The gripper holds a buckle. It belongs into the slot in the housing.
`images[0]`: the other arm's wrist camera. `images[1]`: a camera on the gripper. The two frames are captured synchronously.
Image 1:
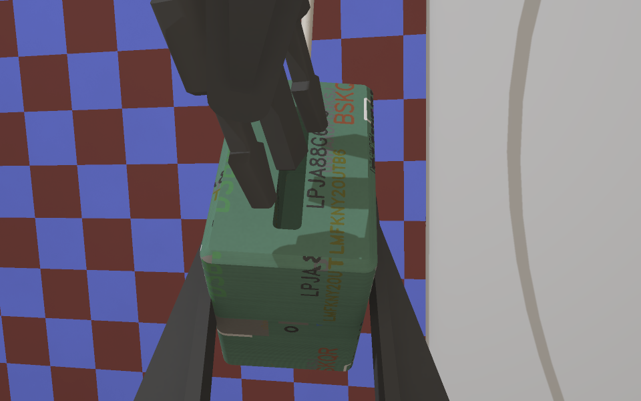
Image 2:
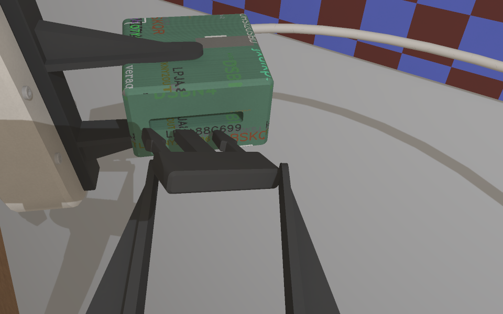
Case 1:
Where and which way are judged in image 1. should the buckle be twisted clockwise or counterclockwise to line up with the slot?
counterclockwise

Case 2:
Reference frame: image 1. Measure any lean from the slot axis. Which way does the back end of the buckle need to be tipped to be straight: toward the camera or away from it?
The back end needs to be tipped toward the camera.

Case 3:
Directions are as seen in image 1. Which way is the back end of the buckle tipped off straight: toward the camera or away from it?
The back end is tipped away from the camera.

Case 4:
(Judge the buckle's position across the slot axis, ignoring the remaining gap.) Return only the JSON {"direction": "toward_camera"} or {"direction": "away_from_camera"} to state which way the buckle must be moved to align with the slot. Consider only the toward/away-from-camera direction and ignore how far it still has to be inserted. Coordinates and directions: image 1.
{"direction": "away_from_camera"}

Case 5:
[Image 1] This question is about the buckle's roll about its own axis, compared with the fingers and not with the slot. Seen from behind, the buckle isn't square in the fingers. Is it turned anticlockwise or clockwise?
clockwise

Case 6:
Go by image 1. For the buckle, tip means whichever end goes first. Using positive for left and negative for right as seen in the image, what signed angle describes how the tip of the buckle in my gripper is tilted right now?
-16°

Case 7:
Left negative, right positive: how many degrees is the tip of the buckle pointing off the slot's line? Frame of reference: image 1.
16°

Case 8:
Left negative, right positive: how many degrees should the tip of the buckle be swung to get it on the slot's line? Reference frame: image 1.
-16°
